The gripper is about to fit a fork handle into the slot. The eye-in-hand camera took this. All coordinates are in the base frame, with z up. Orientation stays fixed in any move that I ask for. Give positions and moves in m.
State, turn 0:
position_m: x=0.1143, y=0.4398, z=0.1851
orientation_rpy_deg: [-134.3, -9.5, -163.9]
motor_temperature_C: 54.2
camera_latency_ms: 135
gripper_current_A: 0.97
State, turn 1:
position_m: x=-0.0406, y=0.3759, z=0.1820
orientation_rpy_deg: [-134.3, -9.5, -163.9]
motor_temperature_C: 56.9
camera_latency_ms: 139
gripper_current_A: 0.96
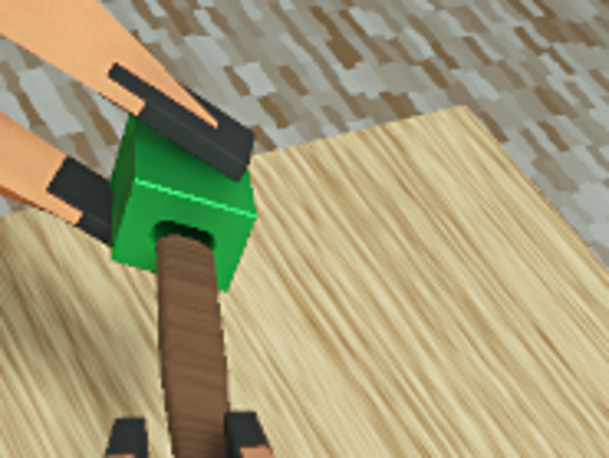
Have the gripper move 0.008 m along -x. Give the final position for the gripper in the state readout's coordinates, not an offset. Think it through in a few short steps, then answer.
Now at x=-0.0406, y=0.3759, z=0.1820
Move by x=-0.0080, y=0.0000, z=0.0000
x: -0.0406 - 0.0080 = -0.0486
y: 0.3759 + 0.0000 = 0.3759
z: 0.1820 + 0.0000 = 0.1820
Final answer: x=-0.0486, y=0.3759, z=0.1820

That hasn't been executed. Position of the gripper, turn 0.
x=0.1143, y=0.4398, z=0.1851
